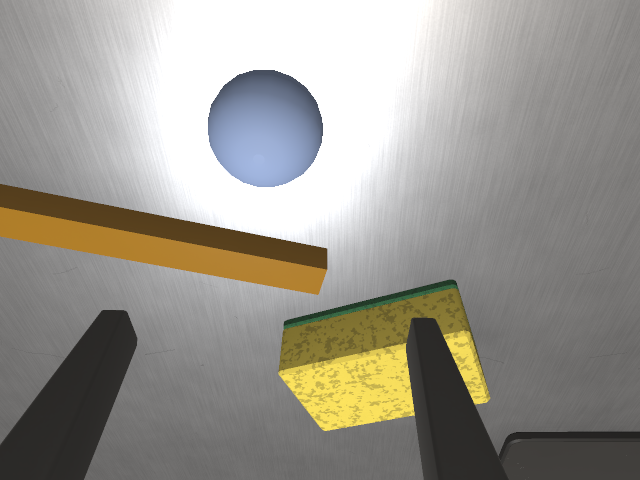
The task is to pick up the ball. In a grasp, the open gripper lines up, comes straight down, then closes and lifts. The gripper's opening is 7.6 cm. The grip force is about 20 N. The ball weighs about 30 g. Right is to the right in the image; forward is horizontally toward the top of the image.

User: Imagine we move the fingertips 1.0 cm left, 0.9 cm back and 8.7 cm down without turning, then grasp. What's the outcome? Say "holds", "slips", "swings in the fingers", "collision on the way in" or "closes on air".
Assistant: slips

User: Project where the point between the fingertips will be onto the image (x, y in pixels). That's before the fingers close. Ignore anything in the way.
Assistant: [269, 181]

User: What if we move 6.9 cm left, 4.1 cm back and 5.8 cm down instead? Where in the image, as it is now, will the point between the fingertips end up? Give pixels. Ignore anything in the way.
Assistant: [130, 280]

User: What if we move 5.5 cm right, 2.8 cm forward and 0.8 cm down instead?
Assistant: [486, 233]

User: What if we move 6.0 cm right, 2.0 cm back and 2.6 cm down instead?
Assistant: [456, 309]
